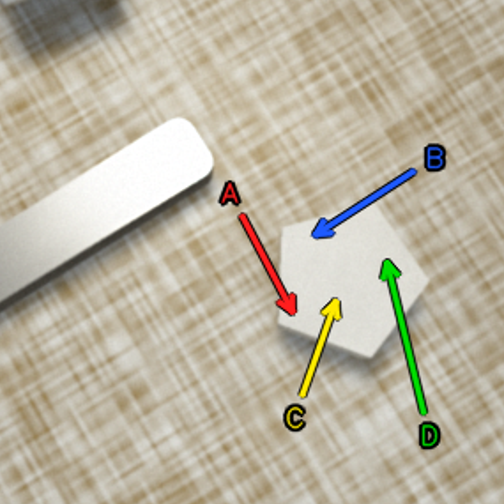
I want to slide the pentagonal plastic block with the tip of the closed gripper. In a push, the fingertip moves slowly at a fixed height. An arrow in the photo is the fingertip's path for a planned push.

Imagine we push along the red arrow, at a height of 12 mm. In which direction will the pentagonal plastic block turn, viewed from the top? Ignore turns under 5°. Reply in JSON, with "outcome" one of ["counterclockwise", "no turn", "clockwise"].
{"outcome": "counterclockwise"}
